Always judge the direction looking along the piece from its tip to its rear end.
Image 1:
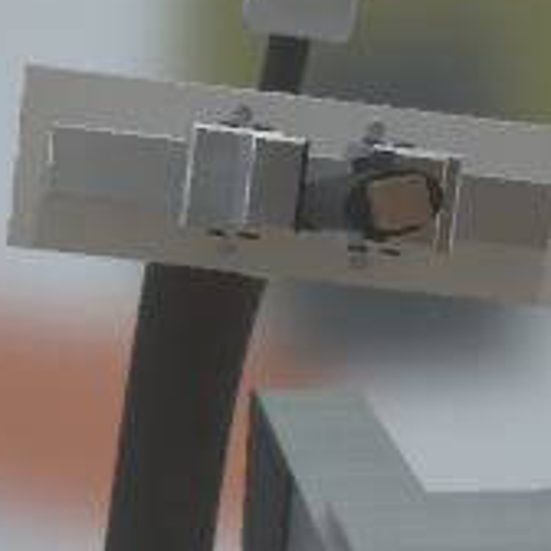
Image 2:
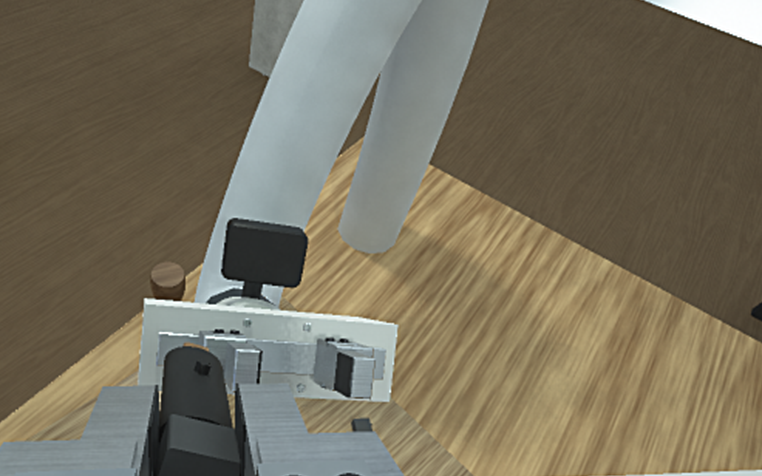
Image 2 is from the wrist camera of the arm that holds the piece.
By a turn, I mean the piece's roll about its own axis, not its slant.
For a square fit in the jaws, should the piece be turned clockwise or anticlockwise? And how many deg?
clockwise, 17 degrees

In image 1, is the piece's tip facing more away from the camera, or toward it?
toward
